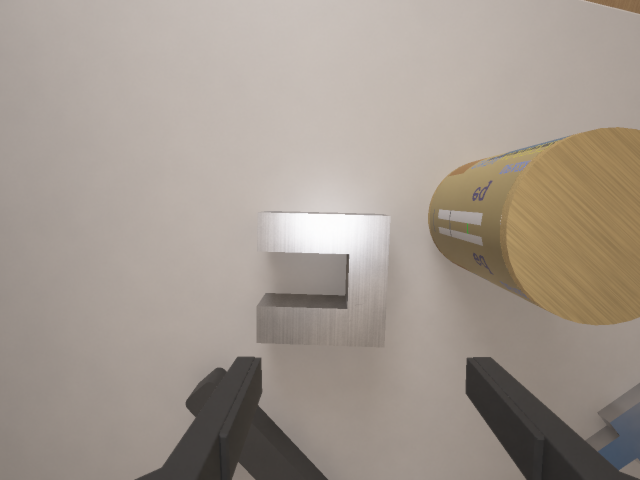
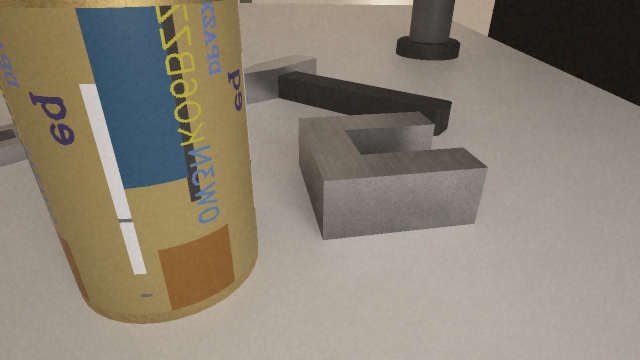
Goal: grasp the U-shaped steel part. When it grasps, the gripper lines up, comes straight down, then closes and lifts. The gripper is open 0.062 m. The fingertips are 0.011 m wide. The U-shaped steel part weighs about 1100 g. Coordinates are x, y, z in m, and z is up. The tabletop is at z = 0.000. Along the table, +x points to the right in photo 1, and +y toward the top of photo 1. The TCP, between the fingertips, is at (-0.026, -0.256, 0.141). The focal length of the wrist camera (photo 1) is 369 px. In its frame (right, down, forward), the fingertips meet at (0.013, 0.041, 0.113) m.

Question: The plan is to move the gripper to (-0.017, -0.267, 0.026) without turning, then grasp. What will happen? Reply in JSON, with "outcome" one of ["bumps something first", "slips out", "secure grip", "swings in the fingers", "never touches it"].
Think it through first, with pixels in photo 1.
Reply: Open fingertips: (310, 302) and (410, 302)
Their height above the table: 0.026 m
Way in: a finger hits the U-shaped steel part at (309, 307).
Answer: {"outcome": "bumps something first"}

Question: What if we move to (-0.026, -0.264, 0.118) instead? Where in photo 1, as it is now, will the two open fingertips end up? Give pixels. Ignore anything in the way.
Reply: (273, 364) and (441, 365)

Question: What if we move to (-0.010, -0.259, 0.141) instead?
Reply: (316, 383) and (520, 384)
